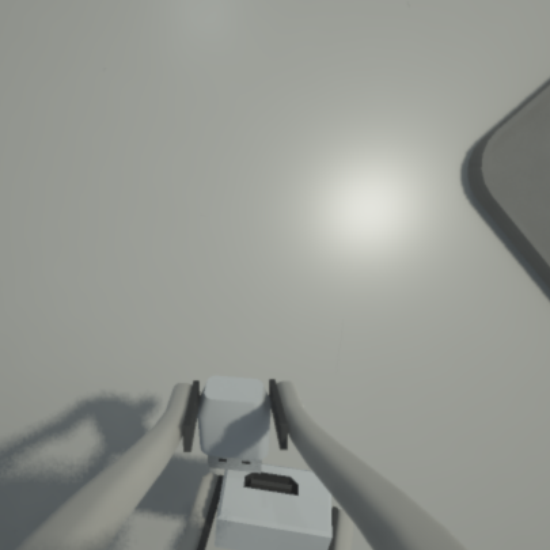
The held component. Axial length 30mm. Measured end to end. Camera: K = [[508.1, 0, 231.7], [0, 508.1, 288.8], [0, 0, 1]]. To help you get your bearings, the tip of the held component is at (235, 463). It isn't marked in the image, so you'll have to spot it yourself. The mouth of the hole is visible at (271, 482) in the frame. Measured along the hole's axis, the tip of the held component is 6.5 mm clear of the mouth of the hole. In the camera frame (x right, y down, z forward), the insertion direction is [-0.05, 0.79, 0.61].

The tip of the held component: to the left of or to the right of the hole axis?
left

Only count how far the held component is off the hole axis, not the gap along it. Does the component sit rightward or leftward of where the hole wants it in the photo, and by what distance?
Leftward, 10.4 mm

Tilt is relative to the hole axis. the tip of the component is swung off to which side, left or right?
right

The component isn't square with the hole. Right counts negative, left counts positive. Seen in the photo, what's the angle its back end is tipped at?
4°
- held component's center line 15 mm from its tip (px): (234, 428)
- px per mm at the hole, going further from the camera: 3.3
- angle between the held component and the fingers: 61°
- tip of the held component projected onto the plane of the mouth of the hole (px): (234, 477)
